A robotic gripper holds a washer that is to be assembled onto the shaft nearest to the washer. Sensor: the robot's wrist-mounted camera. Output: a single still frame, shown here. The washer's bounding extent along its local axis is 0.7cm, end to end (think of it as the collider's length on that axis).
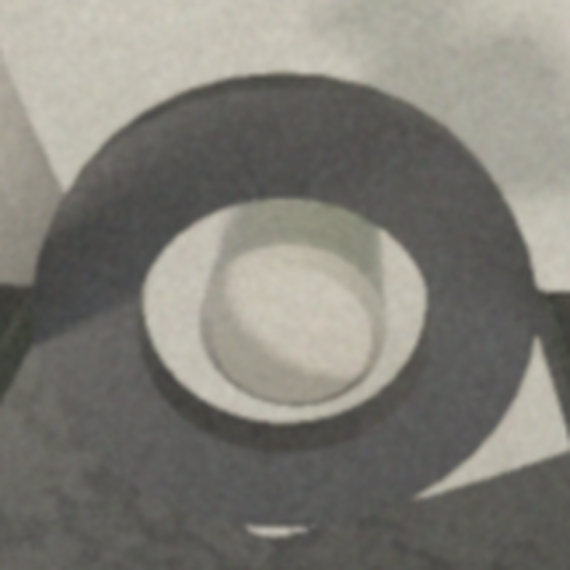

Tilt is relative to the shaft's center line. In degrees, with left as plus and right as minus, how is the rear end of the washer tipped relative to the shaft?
-4.0°

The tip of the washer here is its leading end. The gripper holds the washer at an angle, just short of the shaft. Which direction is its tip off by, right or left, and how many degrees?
Left, 4.0 degrees

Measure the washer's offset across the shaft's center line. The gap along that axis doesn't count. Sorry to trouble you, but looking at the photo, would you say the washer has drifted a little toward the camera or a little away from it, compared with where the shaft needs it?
toward

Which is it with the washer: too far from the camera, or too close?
Too close to the camera, 6.7 mm.

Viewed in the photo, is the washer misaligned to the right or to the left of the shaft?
Left

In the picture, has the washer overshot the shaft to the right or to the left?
It has overshot to the left.

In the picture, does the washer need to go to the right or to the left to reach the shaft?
It needs to go to the right.
